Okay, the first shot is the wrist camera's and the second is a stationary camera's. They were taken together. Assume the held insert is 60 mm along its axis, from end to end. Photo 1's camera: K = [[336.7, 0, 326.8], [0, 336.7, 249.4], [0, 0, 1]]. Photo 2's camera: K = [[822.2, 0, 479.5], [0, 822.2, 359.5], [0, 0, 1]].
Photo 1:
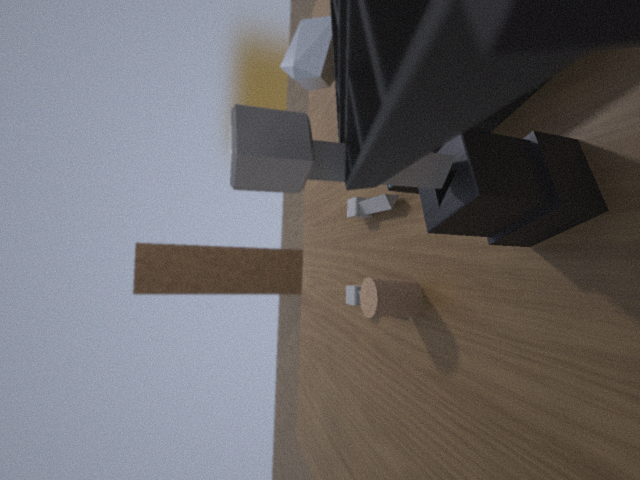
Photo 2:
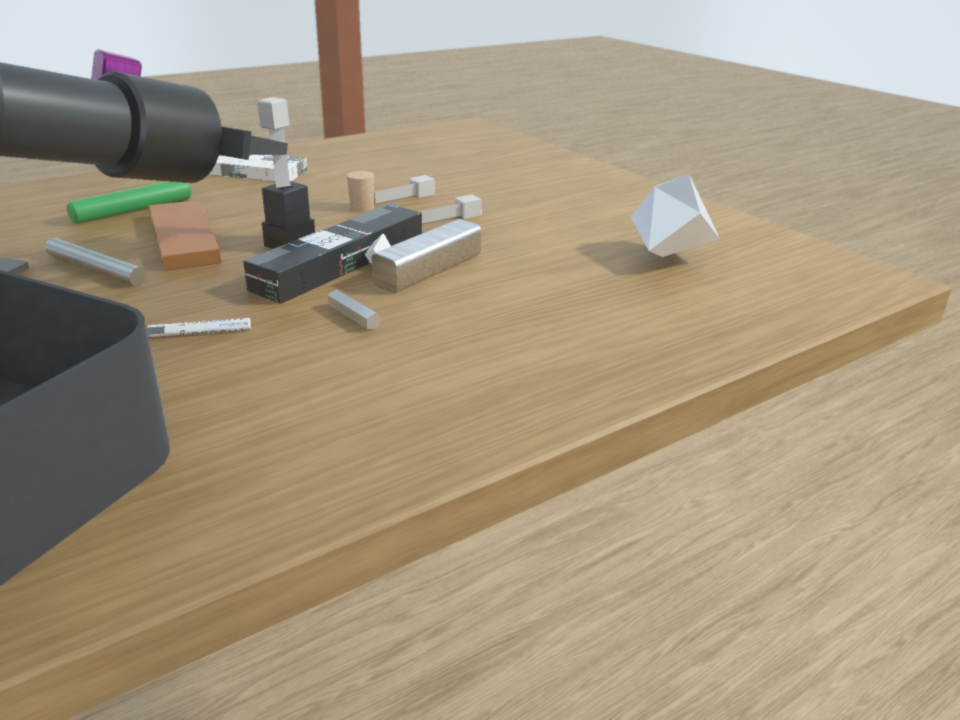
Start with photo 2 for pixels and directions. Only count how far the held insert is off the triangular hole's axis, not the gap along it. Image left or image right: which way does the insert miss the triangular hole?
Image left
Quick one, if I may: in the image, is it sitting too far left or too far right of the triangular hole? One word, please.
left
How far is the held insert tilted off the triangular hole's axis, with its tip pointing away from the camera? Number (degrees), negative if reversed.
-2
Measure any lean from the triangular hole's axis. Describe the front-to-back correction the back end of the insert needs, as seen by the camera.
Leaning toward the camera
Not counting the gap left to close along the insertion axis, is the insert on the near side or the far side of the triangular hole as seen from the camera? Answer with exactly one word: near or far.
near
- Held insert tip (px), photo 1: [443, 168]
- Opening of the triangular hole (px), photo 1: [442, 183]
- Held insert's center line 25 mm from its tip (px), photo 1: [365, 160]
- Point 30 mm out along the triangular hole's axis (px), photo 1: [351, 172]
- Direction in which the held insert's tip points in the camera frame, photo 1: [0.95, 0.00, 0.31]
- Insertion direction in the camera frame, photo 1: [0.95, 0.04, 0.31]
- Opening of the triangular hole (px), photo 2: [284, 186]
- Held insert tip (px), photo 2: [282, 185]
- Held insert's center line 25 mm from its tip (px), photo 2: [277, 151]
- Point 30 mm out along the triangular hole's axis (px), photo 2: [280, 145]
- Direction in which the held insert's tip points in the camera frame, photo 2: [0.01, 0.88, 0.47]
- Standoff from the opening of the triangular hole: 2.2 mm
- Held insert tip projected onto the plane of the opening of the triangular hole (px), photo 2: [282, 188]
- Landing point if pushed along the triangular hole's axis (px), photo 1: [449, 168]
